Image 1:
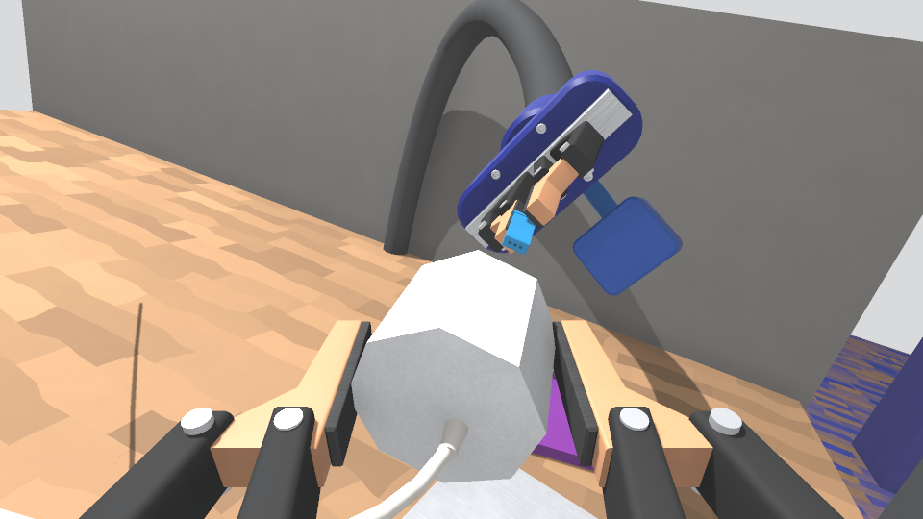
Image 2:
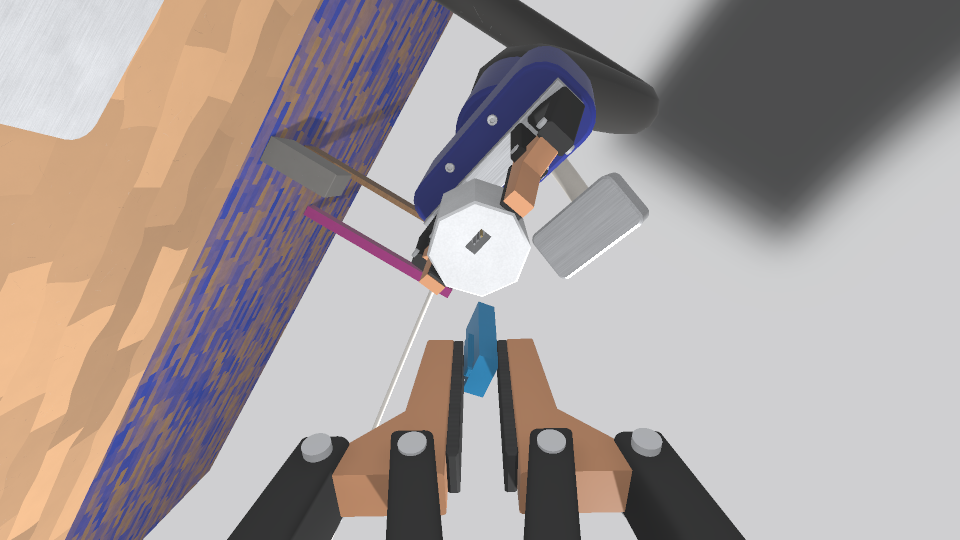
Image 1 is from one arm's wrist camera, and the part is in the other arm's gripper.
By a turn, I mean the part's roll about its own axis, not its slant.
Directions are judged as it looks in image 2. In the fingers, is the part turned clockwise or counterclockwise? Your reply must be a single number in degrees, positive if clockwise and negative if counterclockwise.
22
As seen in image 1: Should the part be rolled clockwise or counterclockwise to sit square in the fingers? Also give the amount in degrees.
22 degrees clockwise
